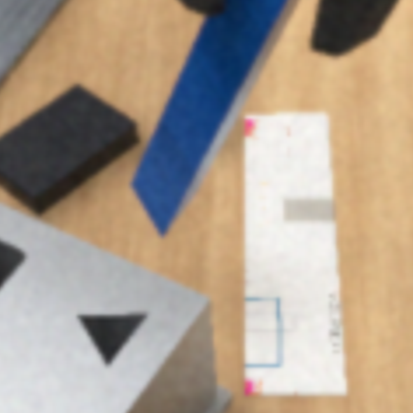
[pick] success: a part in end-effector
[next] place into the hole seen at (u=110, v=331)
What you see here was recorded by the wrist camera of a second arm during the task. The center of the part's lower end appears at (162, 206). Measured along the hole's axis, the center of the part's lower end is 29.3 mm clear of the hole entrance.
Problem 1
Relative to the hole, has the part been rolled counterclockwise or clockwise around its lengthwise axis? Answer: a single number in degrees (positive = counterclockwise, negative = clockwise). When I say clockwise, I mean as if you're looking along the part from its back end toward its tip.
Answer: 3
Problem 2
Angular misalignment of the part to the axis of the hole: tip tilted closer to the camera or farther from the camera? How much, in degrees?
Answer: farther, 10°
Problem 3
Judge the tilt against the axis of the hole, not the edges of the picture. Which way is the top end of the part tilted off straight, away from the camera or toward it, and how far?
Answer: Toward the camera, 10 degrees
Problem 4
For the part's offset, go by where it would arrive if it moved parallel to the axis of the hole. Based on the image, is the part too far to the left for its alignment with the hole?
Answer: No
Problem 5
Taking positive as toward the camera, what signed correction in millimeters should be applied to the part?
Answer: +2 mm
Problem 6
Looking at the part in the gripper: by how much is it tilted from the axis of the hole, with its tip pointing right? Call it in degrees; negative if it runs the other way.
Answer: -20
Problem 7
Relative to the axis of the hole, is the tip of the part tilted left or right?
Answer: left
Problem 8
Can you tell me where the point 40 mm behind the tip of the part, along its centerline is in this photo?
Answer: (246, 39)
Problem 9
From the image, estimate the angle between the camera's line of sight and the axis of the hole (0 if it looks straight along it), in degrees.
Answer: 36°
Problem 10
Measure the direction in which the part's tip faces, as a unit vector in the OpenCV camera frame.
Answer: [-0.28, 0.51, 0.81]
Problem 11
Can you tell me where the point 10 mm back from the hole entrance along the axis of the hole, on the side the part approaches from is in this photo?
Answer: (104, 298)
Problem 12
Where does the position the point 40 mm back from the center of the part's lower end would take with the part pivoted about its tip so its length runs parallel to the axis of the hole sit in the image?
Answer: (138, 7)
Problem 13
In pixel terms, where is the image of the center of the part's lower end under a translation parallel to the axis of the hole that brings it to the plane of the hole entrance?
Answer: (174, 313)
